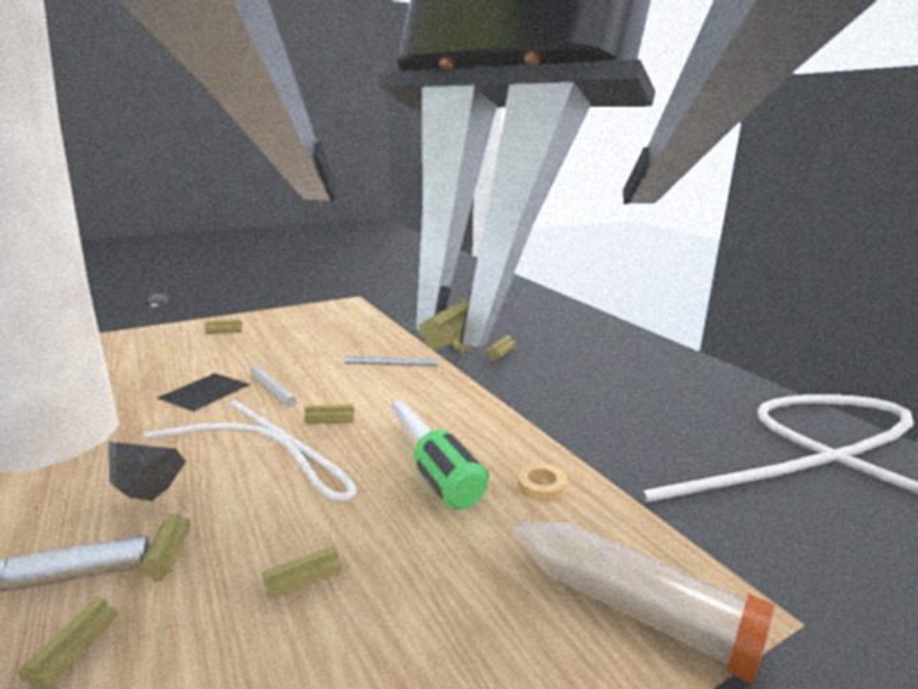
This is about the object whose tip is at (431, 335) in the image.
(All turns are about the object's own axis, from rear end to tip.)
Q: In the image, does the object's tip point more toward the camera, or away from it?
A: toward
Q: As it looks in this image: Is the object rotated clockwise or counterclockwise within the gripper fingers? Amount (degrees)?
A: clockwise, 15 deg
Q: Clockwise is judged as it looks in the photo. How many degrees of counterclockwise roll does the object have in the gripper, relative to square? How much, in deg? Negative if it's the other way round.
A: -15
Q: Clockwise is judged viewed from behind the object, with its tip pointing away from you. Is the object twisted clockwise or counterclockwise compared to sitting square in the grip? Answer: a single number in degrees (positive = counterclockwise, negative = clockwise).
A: 15
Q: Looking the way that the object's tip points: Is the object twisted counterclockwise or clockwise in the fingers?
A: counterclockwise
